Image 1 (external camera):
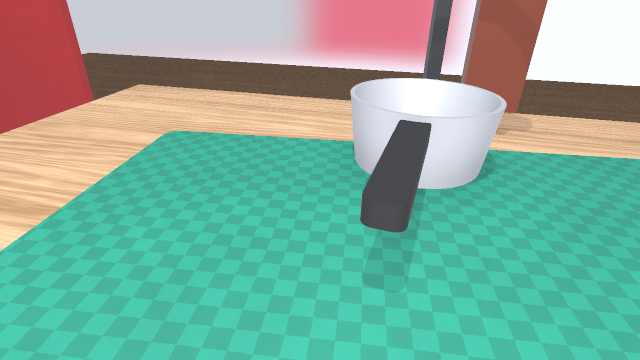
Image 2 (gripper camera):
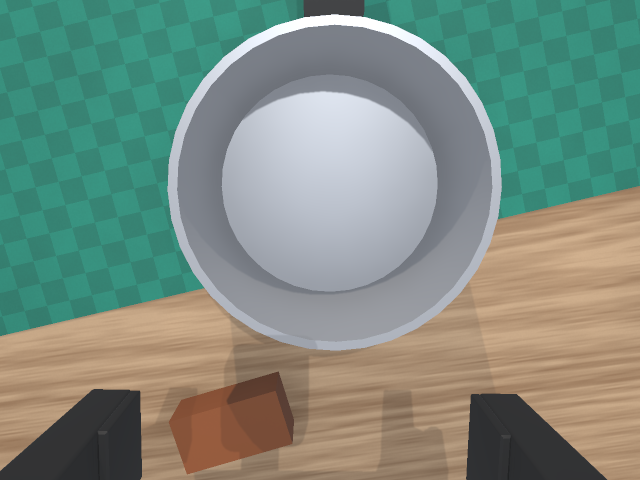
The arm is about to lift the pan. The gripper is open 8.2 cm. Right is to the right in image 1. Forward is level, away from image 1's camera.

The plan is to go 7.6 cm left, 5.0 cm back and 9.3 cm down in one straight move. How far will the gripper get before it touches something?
All the way
